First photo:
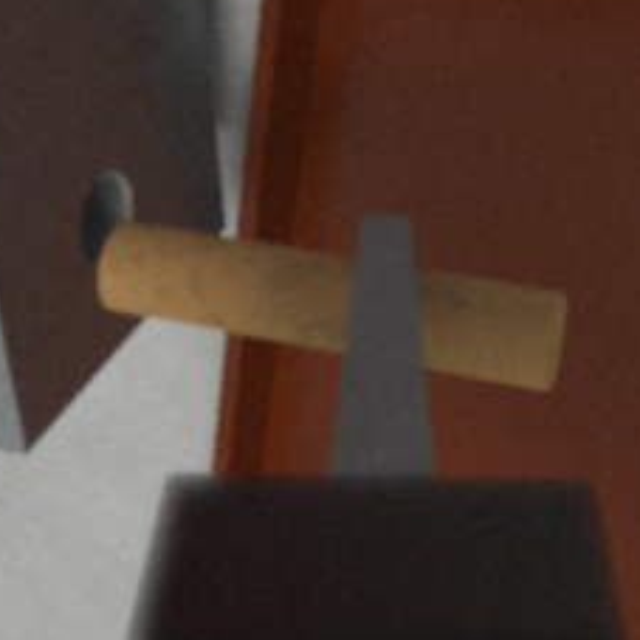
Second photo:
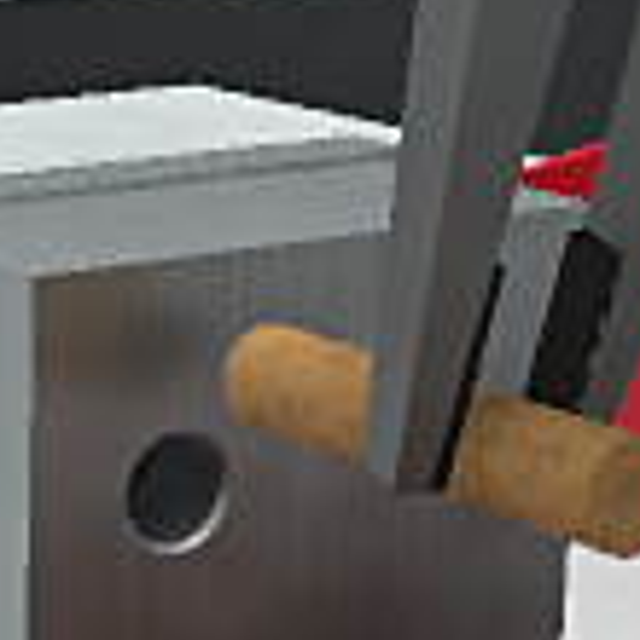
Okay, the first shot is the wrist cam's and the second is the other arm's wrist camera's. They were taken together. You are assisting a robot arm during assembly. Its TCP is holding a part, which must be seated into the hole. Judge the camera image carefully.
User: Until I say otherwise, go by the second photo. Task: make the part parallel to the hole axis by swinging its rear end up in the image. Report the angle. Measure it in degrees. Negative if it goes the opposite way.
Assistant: 0
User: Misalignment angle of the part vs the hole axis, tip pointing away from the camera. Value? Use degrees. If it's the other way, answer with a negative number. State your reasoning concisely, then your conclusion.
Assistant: If it were straight, the part would be seen about 41° from end-on
It's seen about 38° from end-on
Its rear end leans 41 - 38 = 3° closer to the camera, so its tip points farther from the camera
Answer: 3
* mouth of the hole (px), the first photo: (107, 221)
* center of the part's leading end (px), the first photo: (121, 265)
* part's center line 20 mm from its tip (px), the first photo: (309, 298)
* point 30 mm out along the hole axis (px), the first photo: (365, 249)
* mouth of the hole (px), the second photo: (178, 492)
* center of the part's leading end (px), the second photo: (267, 376)
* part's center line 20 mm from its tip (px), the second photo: (419, 426)
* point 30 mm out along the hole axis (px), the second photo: (408, 588)
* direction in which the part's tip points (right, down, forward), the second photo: [-0.44, -0.20, 0.87]
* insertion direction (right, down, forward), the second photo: [-0.48, -0.22, 0.85]
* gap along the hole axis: 8.6 mm
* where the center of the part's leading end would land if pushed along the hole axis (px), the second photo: (204, 354)
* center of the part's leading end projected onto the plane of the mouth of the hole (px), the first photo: (45, 256)
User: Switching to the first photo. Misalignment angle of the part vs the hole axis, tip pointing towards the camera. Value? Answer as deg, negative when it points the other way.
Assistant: 0
